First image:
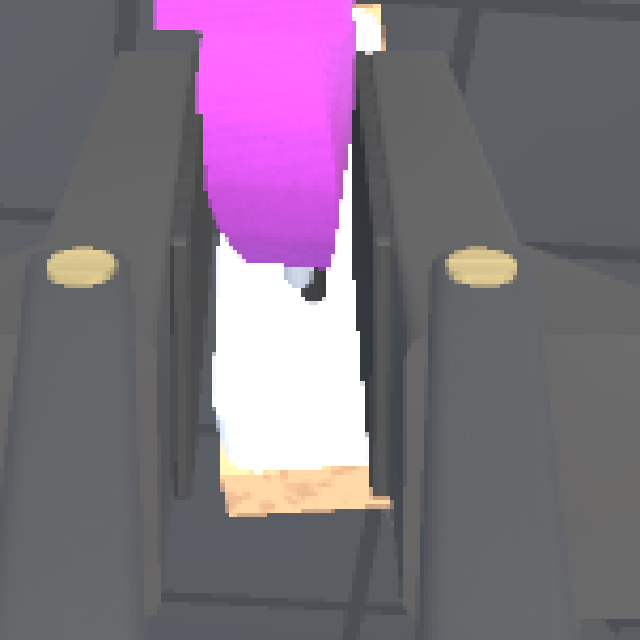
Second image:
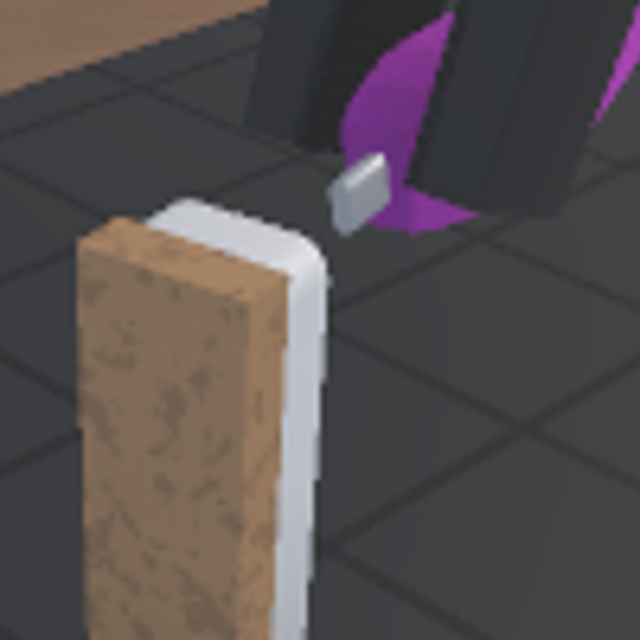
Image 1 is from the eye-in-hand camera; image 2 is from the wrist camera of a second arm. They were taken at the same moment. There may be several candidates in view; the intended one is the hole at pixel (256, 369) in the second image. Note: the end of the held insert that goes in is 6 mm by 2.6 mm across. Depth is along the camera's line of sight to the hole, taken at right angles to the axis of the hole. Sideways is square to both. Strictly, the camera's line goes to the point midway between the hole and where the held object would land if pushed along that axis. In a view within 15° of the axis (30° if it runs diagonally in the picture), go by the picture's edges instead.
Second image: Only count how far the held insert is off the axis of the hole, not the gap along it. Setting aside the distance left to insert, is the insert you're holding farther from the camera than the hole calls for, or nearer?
Nearer
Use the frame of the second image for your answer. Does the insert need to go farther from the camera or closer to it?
Farther from the camera, by 9 mm.
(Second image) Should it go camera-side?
No.
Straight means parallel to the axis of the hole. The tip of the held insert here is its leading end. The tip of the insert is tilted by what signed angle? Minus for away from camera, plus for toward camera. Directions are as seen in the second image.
-5°
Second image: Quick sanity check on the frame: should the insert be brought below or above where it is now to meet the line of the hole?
Below
